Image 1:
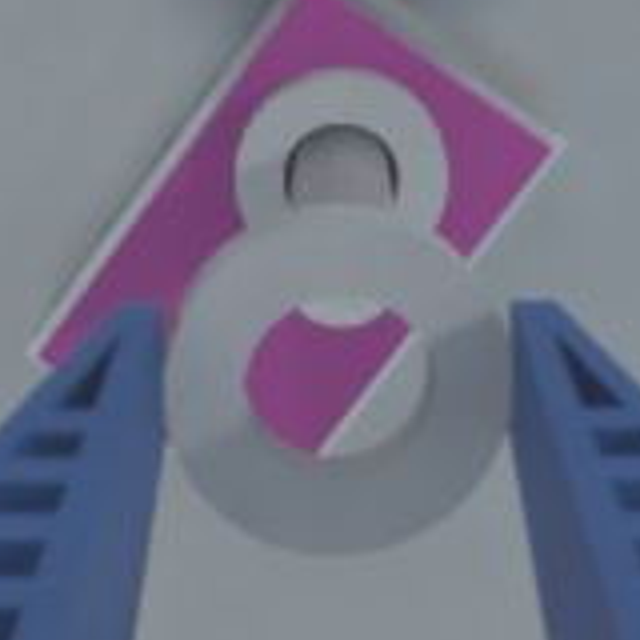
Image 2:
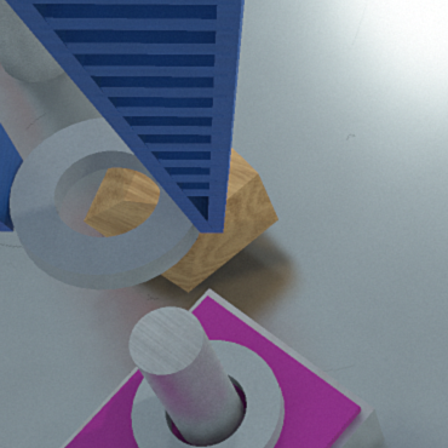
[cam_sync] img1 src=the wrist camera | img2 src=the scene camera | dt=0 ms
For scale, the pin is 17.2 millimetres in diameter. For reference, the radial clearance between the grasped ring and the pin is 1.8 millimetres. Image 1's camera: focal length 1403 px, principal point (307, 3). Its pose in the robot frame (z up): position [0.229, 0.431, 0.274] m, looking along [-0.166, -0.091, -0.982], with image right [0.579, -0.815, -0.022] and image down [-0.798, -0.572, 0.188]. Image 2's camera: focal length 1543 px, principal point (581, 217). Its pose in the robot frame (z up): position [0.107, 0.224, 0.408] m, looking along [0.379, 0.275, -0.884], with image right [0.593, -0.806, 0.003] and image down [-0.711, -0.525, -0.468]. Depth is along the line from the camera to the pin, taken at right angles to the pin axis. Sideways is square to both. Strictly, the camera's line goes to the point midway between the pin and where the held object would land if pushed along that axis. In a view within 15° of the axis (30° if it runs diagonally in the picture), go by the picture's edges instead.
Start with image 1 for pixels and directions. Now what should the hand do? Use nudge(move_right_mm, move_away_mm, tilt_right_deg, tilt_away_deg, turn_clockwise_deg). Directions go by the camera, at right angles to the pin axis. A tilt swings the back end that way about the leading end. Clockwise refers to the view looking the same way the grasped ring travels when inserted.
nudge(0.8, 8.1, -5, 4, 0)
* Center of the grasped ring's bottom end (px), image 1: (335, 367)
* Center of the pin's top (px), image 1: (341, 272)
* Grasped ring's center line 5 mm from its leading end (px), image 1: (339, 384)
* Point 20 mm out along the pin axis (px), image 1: (341, 328)
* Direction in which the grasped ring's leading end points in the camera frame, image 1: [-0.07, -0.12, 0.99]
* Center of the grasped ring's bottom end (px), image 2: (112, 209)
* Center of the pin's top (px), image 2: (166, 340)
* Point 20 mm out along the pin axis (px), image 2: (145, 304)
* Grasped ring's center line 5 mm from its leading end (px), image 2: (108, 196)
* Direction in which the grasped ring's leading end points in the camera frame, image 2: [-0.09, 0.52, 0.85]
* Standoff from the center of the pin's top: 48.9 mm
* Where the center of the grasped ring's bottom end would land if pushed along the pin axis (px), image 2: (167, 308)
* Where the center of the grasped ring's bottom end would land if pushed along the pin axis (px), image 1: (336, 219)

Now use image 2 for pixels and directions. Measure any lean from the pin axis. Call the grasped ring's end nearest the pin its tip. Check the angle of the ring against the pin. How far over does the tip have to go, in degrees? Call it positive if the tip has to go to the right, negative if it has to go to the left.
+6.4°

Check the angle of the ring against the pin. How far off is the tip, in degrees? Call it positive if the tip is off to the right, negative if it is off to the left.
-6.4°
